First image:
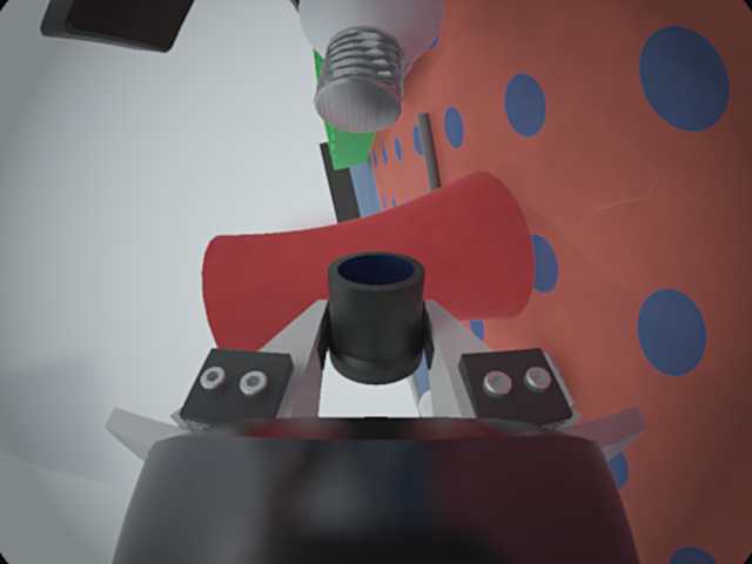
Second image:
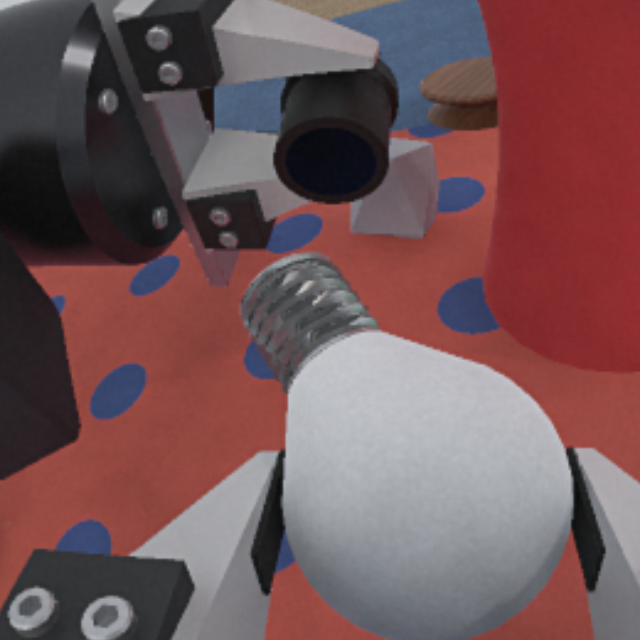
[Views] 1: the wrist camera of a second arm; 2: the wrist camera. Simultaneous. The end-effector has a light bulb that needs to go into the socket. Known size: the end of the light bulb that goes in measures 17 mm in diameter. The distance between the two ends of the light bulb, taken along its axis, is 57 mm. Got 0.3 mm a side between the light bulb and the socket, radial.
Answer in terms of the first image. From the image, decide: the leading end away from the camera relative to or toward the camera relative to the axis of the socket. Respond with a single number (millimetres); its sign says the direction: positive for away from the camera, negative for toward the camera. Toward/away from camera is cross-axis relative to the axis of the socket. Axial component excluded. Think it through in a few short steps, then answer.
The first image: leading end at (357, 109), socket at (375, 267)
The second image: leading end at (287, 290), socket at (330, 163)
Let g be the gap along the axis, d the offset away from the first image's camera, and s the offset to the right in the first image
s ≈ -3.5 mm
In the first image it looks 29.5 mm out along the axis: 0.92 g + 0.4 d + 0.01 s = 29.5
In the second image it looks -4.3 mm across the axis (right is positive): 0.97 d + 0.25 s = -4.3
Solving: g = 33.6 mm, d = -3.5 mm
=> -3.5
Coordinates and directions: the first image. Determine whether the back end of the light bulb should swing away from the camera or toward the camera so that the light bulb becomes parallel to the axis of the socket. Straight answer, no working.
Toward
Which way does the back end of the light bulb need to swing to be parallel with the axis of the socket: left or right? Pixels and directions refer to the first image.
Left
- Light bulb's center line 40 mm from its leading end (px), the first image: (371, 8)
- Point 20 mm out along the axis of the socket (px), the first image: (375, 178)
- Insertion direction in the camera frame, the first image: [0.00, 0.90, 0.44]
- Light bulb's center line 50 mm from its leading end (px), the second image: (478, 571)
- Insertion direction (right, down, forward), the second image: [-0.03, -0.90, 0.43]
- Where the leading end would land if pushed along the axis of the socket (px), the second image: (309, 150)
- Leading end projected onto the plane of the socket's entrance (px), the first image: (359, 274)
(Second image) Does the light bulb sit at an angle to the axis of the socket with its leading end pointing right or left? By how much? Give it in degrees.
Left, 32°
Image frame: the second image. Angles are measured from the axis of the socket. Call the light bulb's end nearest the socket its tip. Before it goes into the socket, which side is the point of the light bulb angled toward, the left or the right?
It's angled toward the left.
